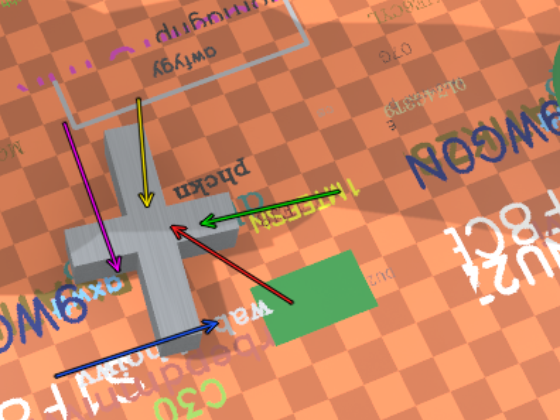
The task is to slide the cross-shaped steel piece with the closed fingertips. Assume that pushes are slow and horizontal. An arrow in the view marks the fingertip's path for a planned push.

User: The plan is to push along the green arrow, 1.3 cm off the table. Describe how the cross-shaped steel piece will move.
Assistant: It slides along with almost no turn.
